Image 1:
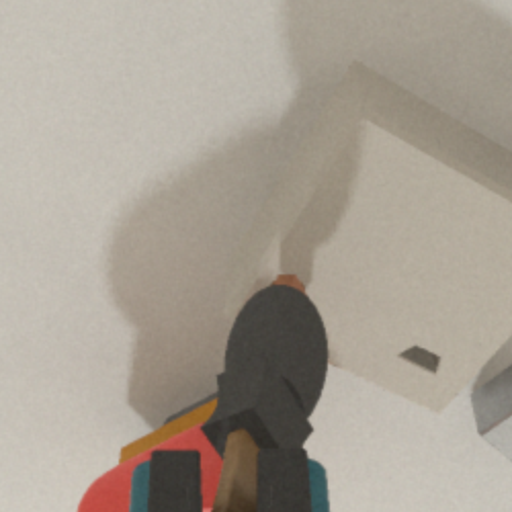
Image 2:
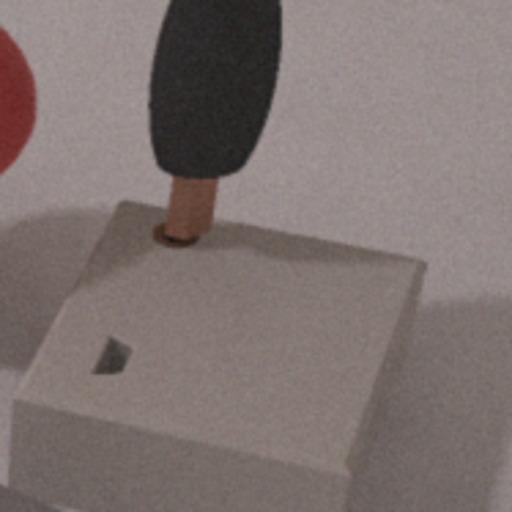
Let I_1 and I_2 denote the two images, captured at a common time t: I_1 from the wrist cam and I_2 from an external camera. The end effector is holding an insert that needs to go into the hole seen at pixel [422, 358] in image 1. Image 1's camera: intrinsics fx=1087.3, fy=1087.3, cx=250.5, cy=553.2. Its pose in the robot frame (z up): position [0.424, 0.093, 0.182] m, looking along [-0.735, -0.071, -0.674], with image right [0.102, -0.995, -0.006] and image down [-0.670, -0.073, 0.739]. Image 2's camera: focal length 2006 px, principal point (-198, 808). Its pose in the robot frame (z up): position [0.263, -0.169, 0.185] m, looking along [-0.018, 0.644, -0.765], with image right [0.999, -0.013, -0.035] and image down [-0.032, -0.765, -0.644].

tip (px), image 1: (295, 288)
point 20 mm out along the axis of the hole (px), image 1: (434, 429)
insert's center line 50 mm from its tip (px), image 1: (249, 466)
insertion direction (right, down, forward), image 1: [0.01, -0.74, 0.67]
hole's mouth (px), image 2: (114, 356)
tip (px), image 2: (190, 232)
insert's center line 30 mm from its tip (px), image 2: (223, 15)
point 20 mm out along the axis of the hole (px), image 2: (128, 226)
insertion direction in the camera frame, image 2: [0.03, 0.64, 0.76]
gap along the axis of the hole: 1.3 mm
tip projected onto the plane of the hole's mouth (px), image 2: (189, 239)
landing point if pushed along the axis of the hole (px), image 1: (295, 284)
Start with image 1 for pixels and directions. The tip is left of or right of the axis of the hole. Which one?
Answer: left
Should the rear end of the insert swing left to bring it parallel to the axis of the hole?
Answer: no
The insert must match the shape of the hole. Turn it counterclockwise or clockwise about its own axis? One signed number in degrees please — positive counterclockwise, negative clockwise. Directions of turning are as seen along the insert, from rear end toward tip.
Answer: 30
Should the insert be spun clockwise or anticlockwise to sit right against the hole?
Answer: anticlockwise
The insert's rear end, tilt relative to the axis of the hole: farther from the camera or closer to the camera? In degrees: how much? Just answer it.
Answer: closer, 5 deg
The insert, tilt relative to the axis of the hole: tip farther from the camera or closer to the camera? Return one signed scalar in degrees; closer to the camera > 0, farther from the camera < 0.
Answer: -5
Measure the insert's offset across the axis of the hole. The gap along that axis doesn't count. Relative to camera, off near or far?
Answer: Near
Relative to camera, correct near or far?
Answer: Far
